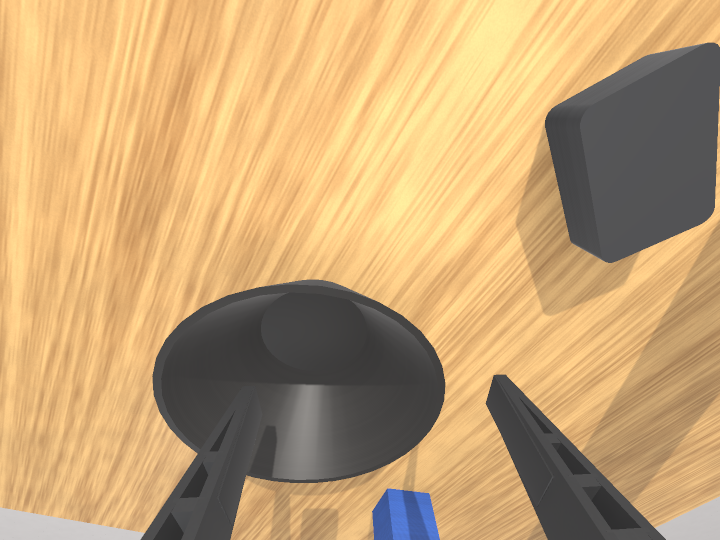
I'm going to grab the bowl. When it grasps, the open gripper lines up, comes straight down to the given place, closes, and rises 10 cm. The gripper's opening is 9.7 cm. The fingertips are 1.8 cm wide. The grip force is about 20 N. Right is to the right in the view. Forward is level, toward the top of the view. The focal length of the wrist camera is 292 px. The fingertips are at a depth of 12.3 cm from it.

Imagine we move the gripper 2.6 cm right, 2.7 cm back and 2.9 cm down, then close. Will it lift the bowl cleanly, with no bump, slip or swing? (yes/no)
no
